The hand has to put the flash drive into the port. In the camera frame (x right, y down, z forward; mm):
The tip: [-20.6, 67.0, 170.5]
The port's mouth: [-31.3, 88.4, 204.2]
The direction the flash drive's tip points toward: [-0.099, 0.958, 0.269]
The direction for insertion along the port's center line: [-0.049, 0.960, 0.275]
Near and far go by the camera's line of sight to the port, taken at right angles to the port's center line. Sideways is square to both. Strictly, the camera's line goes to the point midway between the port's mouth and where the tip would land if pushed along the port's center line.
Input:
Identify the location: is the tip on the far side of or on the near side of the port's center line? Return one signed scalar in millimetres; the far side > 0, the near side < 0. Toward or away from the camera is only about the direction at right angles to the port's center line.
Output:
-27

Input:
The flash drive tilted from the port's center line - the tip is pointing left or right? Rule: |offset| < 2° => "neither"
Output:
Left

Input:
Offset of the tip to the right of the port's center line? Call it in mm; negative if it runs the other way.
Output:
6
